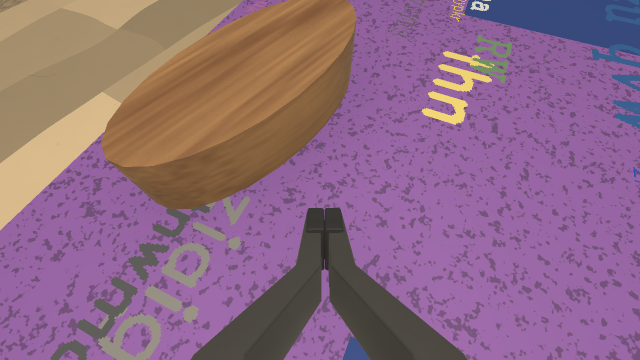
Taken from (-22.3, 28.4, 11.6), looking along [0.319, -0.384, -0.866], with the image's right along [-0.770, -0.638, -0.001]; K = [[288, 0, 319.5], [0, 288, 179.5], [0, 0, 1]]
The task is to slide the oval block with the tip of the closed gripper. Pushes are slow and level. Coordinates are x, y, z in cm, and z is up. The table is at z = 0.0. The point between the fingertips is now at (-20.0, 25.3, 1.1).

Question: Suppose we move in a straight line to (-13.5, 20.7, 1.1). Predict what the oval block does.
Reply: It slides, and turns counterclockwise by about 25° (seen from above).

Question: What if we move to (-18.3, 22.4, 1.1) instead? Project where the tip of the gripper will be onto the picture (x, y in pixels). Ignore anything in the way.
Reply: (336, 155)
